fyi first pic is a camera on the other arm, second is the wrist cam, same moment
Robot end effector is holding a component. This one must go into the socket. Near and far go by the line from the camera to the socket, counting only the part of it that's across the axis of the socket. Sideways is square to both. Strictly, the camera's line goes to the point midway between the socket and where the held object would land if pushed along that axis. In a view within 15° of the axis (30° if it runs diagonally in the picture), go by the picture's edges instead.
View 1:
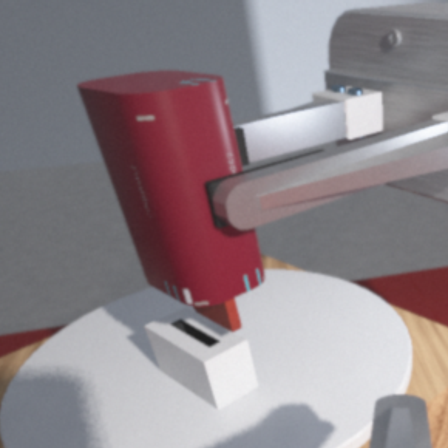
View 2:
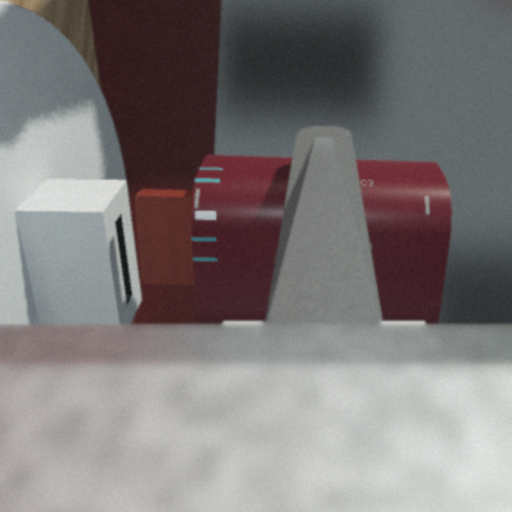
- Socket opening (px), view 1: (194, 332)
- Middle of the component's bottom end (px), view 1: (217, 319)
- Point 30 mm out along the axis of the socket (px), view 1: (163, 230)
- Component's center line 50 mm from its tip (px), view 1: (160, 121)
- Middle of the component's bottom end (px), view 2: (140, 237)
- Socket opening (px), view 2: (124, 260)
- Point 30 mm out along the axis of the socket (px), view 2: (268, 262)
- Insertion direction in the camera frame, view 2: [-1.00, -0.02, -0.01]
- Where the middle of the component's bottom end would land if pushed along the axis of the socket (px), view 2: (113, 236)
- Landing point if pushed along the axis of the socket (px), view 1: (222, 336)
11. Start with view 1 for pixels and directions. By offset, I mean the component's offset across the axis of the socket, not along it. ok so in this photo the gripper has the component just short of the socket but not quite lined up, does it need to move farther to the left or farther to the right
farther to the left
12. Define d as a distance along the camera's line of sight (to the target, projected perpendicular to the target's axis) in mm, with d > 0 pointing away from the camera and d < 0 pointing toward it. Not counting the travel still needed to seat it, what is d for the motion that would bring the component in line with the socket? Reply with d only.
5.4
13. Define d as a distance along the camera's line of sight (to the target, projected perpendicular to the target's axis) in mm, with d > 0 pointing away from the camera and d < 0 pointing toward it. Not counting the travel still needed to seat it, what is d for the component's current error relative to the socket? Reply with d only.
-5.4
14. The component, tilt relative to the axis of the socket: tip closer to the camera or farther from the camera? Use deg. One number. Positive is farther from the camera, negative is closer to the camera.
-1
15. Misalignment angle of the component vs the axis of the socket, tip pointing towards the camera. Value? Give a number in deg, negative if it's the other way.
1
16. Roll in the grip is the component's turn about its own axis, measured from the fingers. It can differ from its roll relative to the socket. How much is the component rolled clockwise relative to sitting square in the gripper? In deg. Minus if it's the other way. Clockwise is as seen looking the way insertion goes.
0
